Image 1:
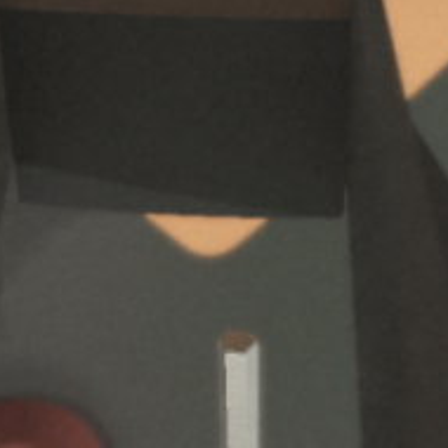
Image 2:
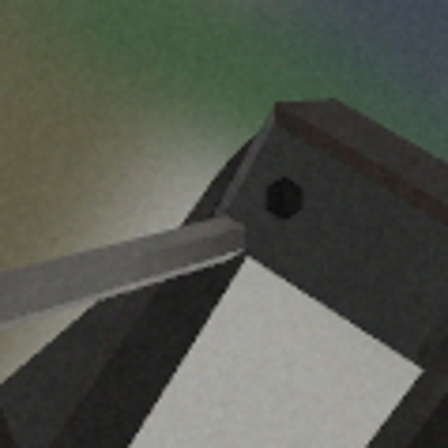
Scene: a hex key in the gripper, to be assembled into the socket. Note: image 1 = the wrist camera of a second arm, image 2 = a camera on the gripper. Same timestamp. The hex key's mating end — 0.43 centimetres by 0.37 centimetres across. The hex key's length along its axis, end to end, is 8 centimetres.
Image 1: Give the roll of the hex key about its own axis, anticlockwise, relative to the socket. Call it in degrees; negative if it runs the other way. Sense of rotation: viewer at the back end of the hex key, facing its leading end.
2
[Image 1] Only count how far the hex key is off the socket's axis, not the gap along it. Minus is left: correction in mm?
3.3 mm
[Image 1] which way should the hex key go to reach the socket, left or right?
right
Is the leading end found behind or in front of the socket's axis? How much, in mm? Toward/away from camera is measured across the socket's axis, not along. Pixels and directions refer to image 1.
0.3 mm in front
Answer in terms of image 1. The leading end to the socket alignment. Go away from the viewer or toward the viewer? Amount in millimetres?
0.3 mm away
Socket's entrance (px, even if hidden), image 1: (269, 178)
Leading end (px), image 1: (237, 340)
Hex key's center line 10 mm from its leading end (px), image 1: (238, 403)
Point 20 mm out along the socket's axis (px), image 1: (269, 328)
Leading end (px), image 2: (228, 237)
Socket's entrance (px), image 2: (284, 198)
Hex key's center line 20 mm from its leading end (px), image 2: (134, 263)
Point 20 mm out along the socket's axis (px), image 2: (209, 214)
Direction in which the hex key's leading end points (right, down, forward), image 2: [0.56, -0.16, 0.81]
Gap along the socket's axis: 21.6 mm
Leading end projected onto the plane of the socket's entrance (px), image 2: (307, 217)
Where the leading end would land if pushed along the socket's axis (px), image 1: (234, 179)
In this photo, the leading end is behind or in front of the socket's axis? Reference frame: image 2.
In front
